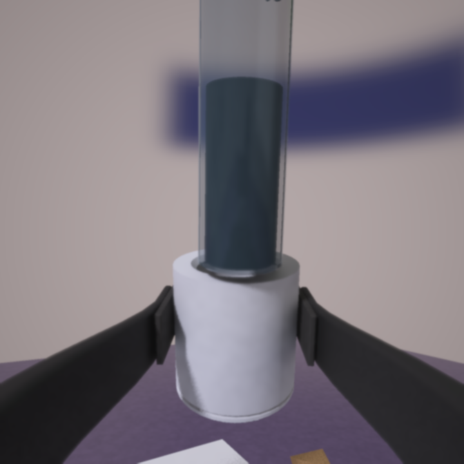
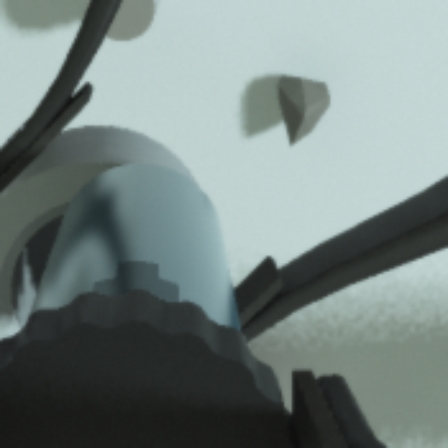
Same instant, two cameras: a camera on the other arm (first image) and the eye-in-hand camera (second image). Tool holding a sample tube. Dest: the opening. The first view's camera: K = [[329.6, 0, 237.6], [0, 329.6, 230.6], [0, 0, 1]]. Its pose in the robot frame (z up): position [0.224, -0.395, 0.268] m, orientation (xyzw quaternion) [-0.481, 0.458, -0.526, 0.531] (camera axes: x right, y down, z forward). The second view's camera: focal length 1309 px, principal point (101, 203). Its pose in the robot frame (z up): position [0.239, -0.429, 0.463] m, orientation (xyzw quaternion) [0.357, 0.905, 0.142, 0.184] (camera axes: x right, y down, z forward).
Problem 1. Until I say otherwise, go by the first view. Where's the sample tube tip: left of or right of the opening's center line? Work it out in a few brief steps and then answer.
Tip at (239, 264), opening at (236, 262)
Gap along the axis ≈ 2.9 mm
Pushed straight in, it lands at (239, 272)
Its miss has a component of 3.5 px right
Scale that way ≈ 2.86 px/mm
Offset = 3.5 / 2.86 = 1.2 mm
Final answer: right
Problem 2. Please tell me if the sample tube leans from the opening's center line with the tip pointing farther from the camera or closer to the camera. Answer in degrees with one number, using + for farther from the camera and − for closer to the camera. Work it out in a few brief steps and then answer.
Tip at (239, 264)
50 mm back along its center line: (243, 105)
If it were straight, that would be at (242, 104)
The difference has a component of 1.2 px farther from the camera
At about 0.6 px/mm, that's 1.2 / 0.6 = 2.0 mm
Its rear end leans asin(2.0 / 50) = 2° that way, so its tip points closer to the camera
Final answer: -2
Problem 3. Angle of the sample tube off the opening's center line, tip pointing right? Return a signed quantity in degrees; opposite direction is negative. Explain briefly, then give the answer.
Tip at (239, 264)
50 mm back along its center line: (243, 105)
If it were straight, that would be at (242, 104)
The difference has a component of 2.0 px right
At about 3.3 px/mm, that's 2.0 / 3.3 = 0.6 mm
Its rear end leans asin(0.6 / 50) = 1° that way, so its tip points left
Final answer: -1
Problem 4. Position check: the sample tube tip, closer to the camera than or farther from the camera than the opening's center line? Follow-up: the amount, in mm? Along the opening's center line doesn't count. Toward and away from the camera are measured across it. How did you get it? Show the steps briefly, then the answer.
The first view: tip at (239, 264), opening at (236, 262)
The second view: tip at (141, 243), opening at (95, 294)
Let g be the gap along the axis, d the offset away from the first view's camera, and s the offset to the right in the first view
s ≈ 1.2 mm
In the first view it looks -0.7 mm out along the axis: 0.96 g + 0.28 d = -0.7
In the second view it looks -9.0 mm out along the axis: 0.26 g + 0.73 d - 0.63 s = -9.0
Solving: g = 2.9 mm, d = -12.3 mm
Final answer: 12.3 mm closer
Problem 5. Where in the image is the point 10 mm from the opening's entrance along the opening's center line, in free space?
(236, 235)
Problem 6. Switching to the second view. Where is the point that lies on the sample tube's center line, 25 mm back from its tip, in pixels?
(138, 283)
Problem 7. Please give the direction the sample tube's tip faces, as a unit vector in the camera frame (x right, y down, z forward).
[0.05, -0.21, 0.98]
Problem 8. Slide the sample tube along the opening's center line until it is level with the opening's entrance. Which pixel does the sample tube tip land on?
(140, 239)
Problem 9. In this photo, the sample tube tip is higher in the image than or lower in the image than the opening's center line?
higher
